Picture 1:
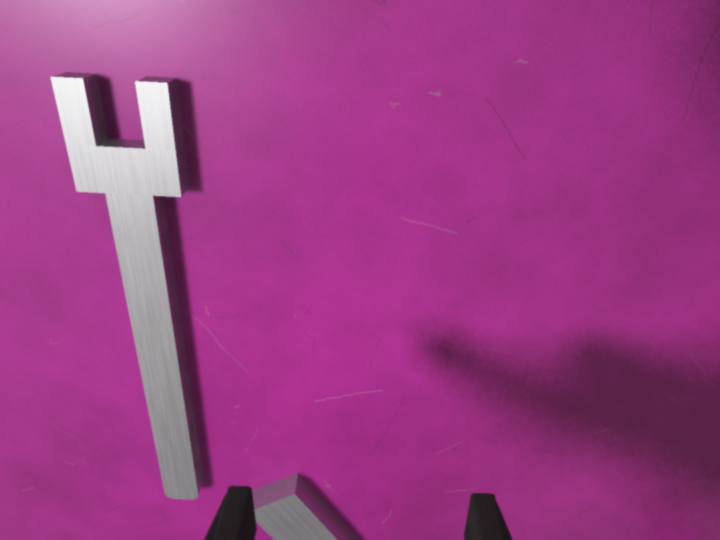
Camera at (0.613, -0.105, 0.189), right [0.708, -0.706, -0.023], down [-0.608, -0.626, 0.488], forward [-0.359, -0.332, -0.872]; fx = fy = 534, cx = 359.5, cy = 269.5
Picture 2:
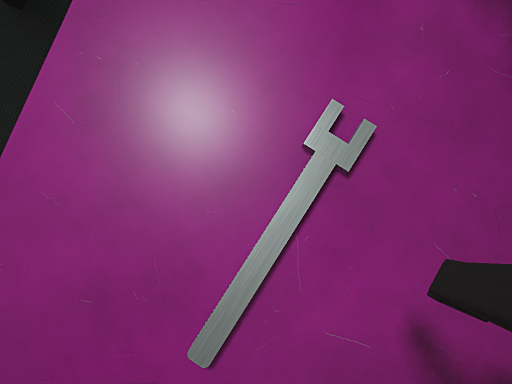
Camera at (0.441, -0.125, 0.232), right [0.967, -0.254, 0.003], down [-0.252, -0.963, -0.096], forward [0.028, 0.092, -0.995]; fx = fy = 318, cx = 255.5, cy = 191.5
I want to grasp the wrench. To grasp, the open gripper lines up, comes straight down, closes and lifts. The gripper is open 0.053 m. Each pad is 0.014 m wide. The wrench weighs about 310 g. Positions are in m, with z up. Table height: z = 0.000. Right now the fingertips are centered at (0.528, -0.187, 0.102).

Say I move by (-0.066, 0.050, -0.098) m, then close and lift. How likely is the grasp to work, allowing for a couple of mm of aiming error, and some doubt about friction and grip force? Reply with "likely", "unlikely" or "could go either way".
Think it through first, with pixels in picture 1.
Open fingertips: (109, 319) and (233, 322)
Their height above the table: 0.004 m
Way in: clear.
The fingers overlap it by 0.006 m from their tips.
Width at the pads: 0.016 m
Once gripped, the pads press on it head-on.
Weight: about 310 g
Center of mass: (154, 311), 0.006 m horizontally from the middle of where it's gripped
The pads can hold that.
Answer: likely
